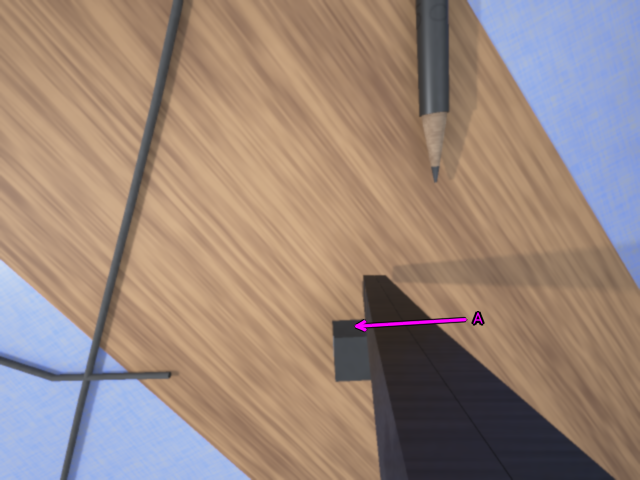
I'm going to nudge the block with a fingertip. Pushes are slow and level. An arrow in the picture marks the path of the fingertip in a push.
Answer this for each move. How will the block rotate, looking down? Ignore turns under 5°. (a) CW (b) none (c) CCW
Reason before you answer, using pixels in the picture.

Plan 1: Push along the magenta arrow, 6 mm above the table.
Center of mass: (355, 349)
Path: (464, 319) to (356, 326)
Looking along the push, its line passes 13 mm right of the center of mass.
Pushing on the right turns it counterclockwise.
Answer: c
